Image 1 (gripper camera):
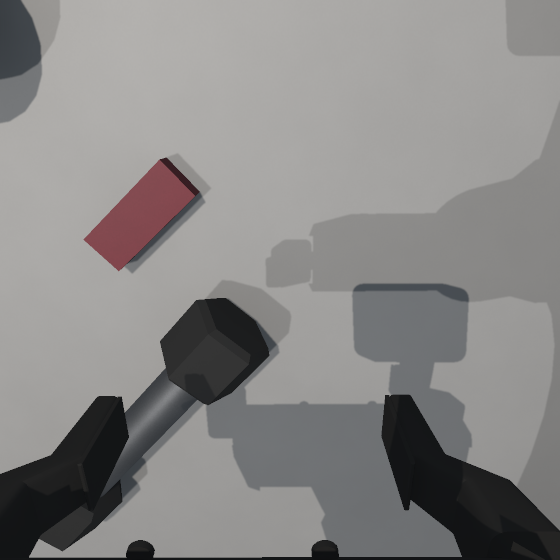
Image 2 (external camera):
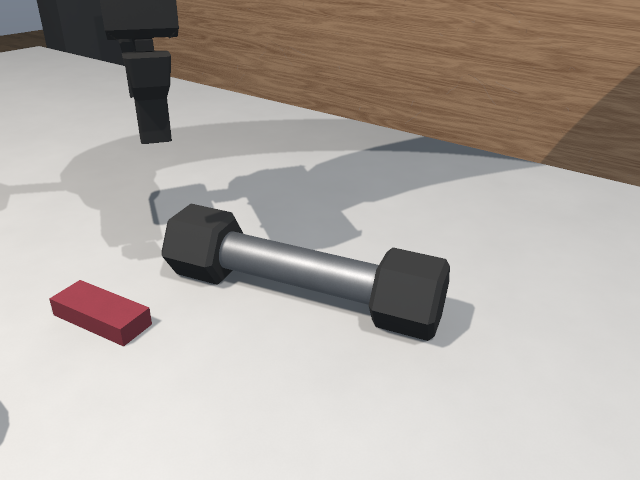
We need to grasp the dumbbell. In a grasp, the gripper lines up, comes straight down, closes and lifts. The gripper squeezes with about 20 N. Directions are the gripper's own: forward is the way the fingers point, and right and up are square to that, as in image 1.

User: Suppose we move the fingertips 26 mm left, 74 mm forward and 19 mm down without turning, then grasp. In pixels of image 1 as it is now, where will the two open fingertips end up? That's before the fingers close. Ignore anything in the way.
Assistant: [131, 350] and [293, 349]

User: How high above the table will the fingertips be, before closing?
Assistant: 26 mm

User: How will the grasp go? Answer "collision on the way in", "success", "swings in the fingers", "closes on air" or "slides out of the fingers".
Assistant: slides out of the fingers
